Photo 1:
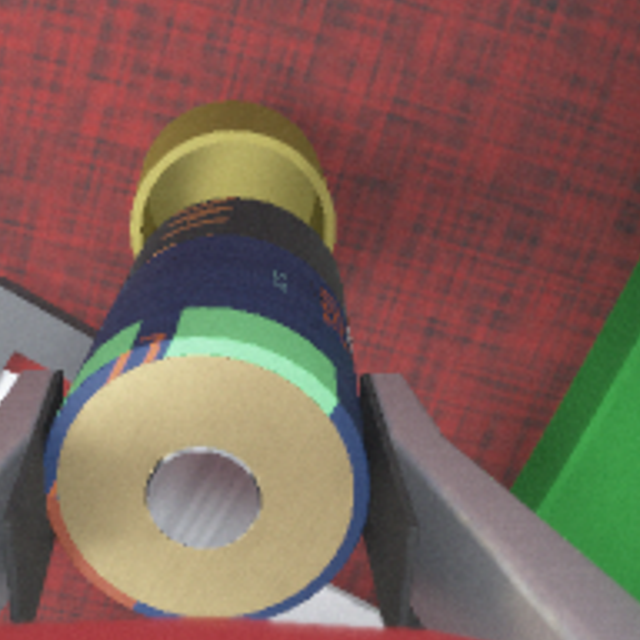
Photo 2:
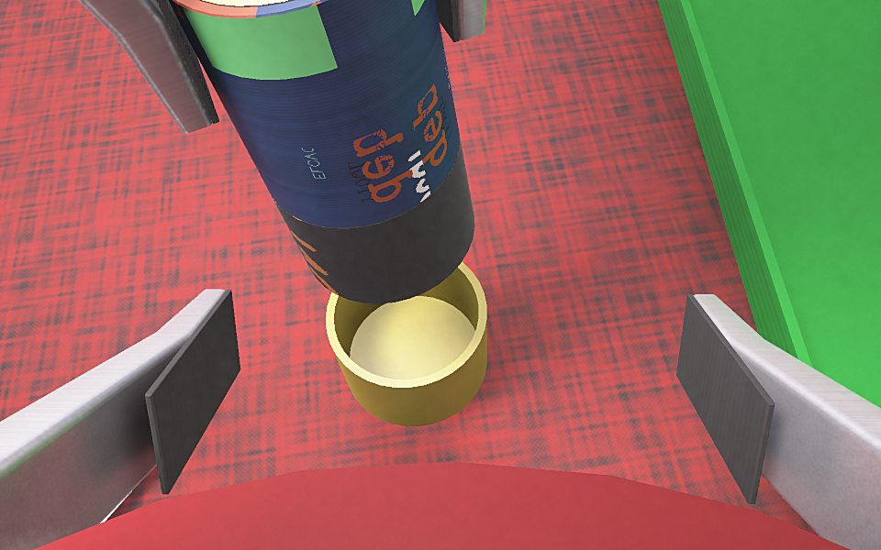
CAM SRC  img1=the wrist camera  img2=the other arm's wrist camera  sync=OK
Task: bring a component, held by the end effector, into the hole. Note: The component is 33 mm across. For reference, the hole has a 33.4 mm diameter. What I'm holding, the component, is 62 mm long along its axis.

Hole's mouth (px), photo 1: (233, 230)
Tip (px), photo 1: (235, 302)
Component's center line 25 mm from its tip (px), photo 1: (225, 362)
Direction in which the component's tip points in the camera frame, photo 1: [0.09, -0.35, 0.93]
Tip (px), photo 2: (389, 231)
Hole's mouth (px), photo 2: (406, 312)
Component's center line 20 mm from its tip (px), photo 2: (364, 159)
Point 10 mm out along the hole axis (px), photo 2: (401, 290)
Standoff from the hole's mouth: 32.8 mm
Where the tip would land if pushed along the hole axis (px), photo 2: (406, 312)
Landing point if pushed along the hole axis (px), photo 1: (232, 231)

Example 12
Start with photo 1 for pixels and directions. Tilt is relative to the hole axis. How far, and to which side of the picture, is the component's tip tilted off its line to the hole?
3° to the right

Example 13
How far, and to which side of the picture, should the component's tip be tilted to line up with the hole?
3° to the left

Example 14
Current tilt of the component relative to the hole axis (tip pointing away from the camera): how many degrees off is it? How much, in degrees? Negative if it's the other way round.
5
